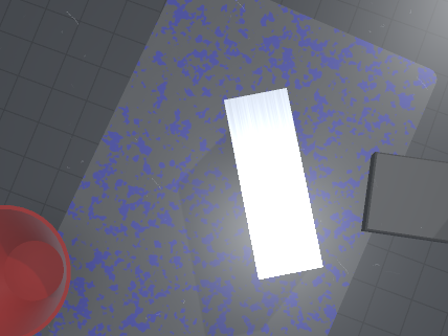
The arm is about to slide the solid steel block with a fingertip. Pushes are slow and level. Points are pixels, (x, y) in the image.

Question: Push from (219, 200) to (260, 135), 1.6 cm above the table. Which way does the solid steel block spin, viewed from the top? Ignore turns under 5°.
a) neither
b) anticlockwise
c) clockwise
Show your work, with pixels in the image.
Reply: In the image, it goes mostly up.
The center of mass is at (273, 188).
The push's line passes left of the center of mass.
Pushing up, left of the center of mass, turns it clockwise.
Answer: c
